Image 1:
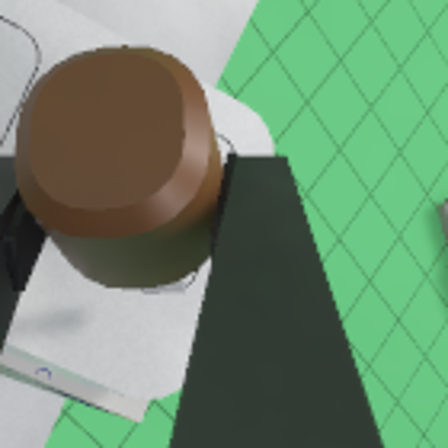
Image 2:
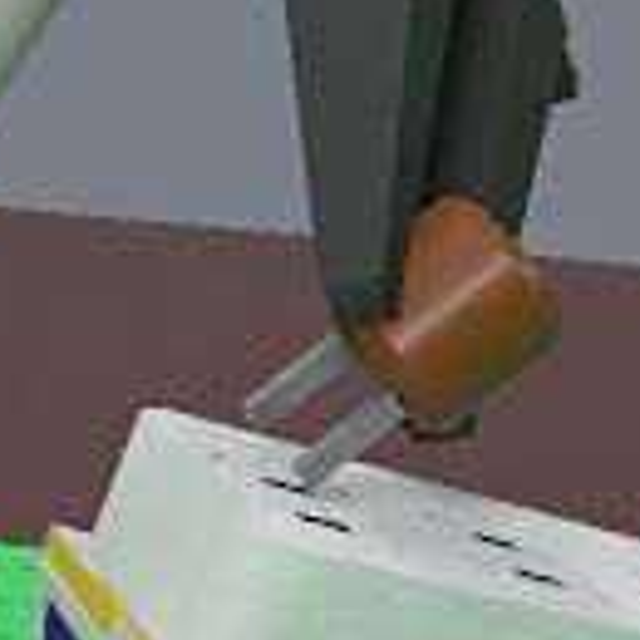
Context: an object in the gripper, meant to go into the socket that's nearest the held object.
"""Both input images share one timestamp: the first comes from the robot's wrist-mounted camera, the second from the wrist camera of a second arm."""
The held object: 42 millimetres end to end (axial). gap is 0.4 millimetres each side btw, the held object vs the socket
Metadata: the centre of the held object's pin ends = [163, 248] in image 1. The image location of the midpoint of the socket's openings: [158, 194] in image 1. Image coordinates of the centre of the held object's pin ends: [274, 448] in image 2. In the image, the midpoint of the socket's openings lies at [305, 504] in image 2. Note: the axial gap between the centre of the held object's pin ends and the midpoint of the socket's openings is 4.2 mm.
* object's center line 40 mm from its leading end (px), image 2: [504, 267]
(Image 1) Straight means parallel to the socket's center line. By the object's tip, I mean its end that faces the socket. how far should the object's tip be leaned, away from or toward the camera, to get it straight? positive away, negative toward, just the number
-24°
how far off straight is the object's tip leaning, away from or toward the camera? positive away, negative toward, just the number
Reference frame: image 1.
+24°
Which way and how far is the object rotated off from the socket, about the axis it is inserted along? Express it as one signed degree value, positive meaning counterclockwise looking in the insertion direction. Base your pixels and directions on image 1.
+23°
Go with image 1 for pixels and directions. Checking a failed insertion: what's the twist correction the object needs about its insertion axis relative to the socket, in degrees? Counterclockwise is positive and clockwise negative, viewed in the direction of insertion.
-23°
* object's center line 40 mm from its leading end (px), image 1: [108, 134]
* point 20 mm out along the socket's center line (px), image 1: [206, 177]
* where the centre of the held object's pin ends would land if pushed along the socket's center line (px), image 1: [154, 250]
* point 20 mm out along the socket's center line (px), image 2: [362, 367]
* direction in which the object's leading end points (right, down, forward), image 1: [0.00, 0.40, 0.92]
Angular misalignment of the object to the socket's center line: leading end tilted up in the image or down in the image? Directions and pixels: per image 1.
down
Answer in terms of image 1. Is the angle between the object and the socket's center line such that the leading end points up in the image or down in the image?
down
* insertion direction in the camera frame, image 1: [-0.50, 0.14, 0.86]
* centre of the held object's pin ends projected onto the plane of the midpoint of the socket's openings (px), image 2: [263, 476]
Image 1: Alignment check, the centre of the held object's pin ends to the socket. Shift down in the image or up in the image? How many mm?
up, 8.3 mm
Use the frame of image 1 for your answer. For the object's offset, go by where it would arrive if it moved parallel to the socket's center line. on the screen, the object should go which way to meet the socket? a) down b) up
b
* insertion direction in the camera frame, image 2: [-0.37, 0.90, 0.24]
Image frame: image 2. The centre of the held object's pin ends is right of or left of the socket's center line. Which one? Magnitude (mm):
left, 6.7 mm
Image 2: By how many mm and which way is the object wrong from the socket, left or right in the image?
6.7 mm left
